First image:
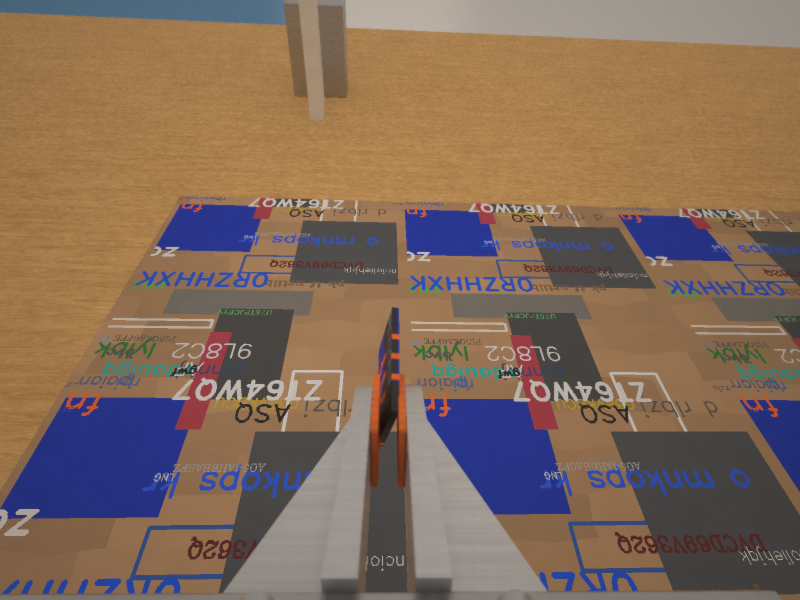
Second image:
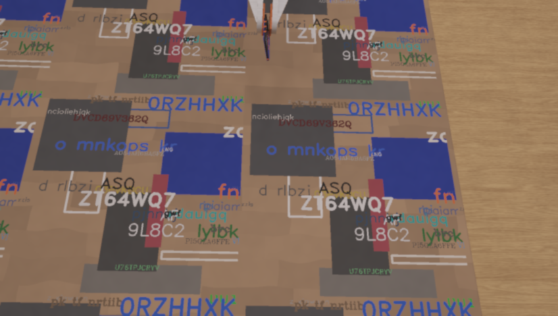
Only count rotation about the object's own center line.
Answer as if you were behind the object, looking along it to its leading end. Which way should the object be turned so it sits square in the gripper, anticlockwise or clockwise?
anticlockwise
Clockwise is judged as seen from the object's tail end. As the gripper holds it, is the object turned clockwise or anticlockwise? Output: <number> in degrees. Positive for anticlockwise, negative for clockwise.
-10
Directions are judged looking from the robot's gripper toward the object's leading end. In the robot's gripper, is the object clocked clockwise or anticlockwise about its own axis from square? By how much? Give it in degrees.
10° clockwise
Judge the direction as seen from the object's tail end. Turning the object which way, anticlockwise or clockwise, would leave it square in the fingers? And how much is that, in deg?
10° anticlockwise
